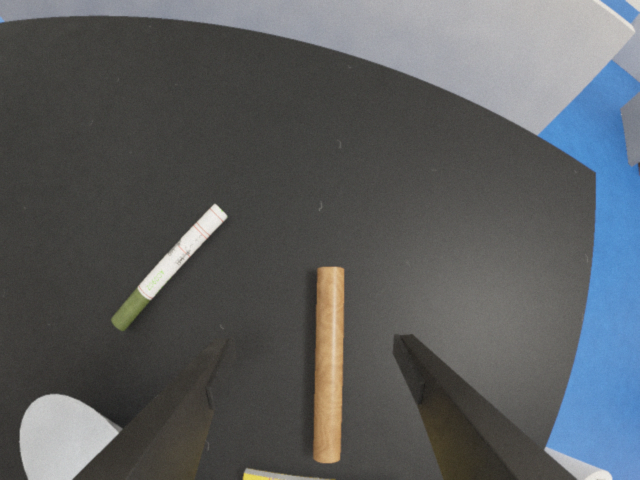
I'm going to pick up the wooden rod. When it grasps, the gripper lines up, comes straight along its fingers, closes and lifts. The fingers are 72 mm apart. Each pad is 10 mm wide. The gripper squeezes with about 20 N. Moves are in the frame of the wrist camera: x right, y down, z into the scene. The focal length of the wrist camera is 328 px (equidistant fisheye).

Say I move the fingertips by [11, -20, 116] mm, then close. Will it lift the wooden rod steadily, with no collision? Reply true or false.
true
